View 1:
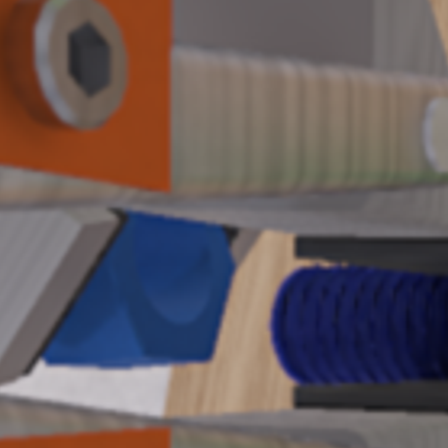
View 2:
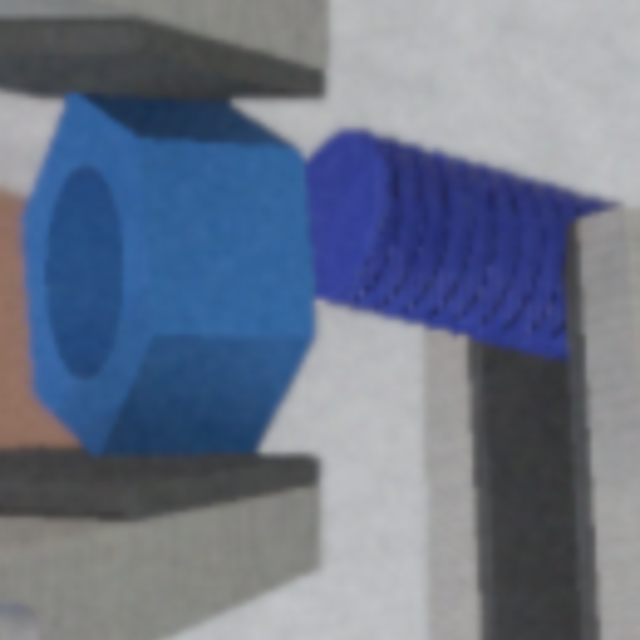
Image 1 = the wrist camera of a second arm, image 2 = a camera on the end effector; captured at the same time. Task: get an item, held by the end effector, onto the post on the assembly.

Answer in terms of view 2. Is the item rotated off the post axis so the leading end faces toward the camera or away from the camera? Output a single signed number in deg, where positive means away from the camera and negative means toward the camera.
-3
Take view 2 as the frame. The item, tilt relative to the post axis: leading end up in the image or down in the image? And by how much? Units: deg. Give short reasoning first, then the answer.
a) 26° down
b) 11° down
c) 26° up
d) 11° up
Leading end at (244, 277)
10 mm back along its center line: (86, 273)
If it were straight, that would be at (94, 242)
The difference has a component of 32.3 px down in the image
At about 17.17 px/mm, that's 32.3 / 17.17 = 1.9 mm
Its back end leans asin(1.9 / 10) = 11° that way, so its leading end points up in the image
=> d
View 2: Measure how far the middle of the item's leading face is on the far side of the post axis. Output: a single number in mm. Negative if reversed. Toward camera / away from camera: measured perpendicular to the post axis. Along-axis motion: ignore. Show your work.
View 2: leading end at (244, 277), post at (328, 212)
View 1: leading end at (174, 256), post at (307, 326)
Let g be the gap along the axis, d the offset away from view 2's camera, and s the offset downward in view 2
s ≈ 5.2 mm
In view 2 it looks 4.0 mm out along the axis: 0.87 g + 0.5 d - 0.01 s = 4.0
In view 1 it looks -6.2 mm across the axis (down is positive): 0.96 d + 0.29 s = -6.2
Solving: g = 9.3 mm, d = -8.0 mm
=> -8.0
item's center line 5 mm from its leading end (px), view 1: (126, 261)
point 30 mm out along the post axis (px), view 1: (62, 320)
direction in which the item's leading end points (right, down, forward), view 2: [0.83, -0.02, 0.55]
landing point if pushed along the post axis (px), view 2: (372, 307)
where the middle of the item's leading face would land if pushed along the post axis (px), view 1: (255, 256)
